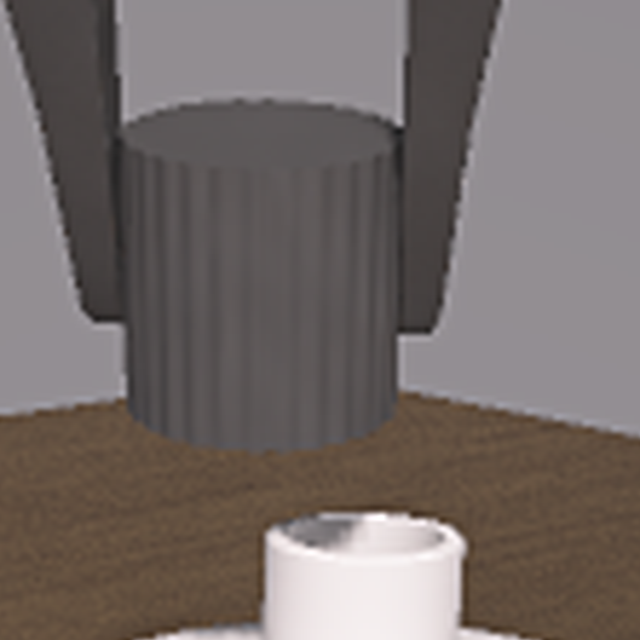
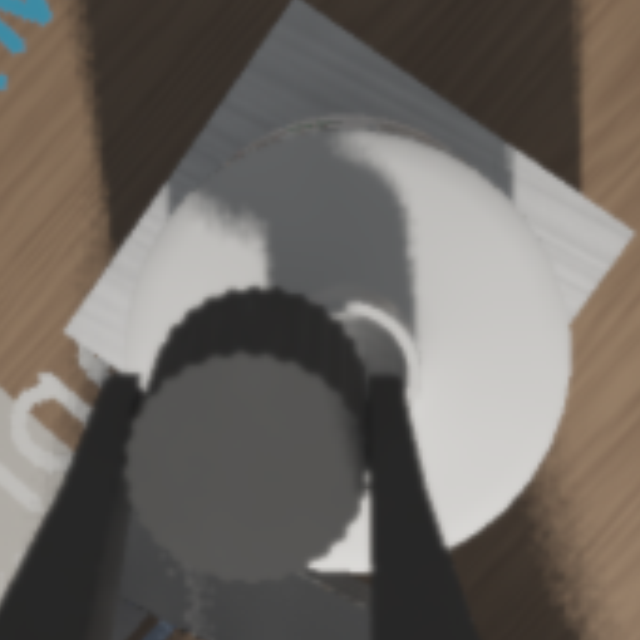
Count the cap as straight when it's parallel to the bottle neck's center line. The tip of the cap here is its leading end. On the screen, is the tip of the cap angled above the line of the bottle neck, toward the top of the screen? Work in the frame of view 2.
Yes
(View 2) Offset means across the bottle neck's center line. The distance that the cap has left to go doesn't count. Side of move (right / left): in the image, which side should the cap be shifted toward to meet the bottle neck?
Right
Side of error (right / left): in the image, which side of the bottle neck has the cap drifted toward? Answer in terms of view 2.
Left
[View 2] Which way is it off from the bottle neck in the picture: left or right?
Left
